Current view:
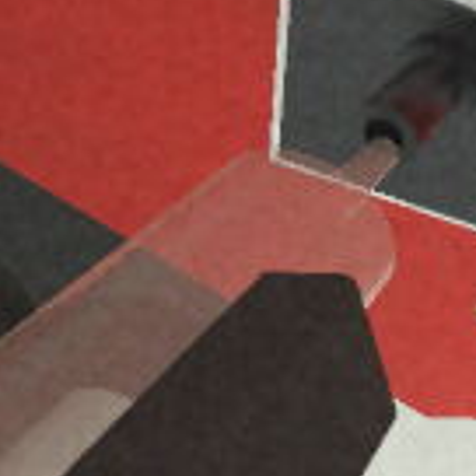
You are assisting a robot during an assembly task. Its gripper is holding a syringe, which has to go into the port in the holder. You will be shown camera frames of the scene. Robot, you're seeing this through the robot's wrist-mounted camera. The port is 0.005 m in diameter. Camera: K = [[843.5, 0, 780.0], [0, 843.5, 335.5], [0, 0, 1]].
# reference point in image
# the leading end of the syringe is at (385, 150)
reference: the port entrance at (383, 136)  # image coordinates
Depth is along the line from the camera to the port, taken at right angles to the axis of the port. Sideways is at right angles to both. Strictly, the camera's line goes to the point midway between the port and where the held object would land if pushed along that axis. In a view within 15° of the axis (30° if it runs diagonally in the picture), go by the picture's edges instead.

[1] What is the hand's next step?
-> Swing the syringe's rear end 4° nearer to the camera, pivoting on its leading end. Move the syringe 1.3 mm to the left and 1.3 mm nearer to the camera. Then guide it straight in.
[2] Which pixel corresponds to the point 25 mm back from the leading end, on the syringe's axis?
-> (287, 249)
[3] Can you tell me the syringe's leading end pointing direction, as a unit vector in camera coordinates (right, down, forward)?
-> [0.06, -0.61, 0.79]
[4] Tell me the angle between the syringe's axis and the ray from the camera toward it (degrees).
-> 37°
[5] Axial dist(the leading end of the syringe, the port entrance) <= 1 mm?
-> yes
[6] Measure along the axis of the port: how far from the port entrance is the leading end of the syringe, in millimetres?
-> 0.3 mm
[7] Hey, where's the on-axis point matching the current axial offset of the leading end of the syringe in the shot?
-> (382, 137)
